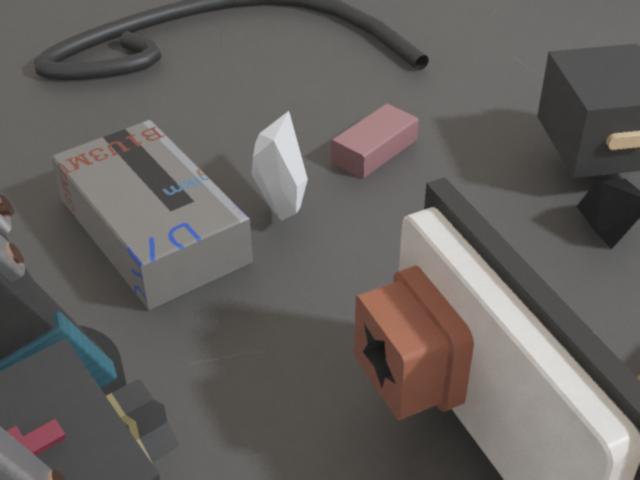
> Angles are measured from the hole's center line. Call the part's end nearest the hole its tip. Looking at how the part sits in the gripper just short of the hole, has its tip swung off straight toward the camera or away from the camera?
Its tip has swung 8° away from the camera.
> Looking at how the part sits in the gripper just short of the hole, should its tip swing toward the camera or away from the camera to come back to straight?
Its tip should swing 8° toward the camera.
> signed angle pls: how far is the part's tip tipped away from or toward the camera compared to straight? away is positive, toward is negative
+8°
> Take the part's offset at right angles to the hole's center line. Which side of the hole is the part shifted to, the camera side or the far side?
The camera side, 5.5 mm.
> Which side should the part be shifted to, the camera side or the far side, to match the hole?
The far side, 5.5 mm.
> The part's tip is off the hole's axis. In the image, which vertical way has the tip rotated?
Up
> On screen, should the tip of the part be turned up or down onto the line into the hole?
down
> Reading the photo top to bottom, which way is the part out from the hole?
Toward the top
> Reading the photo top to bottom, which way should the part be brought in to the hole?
Toward the bottom
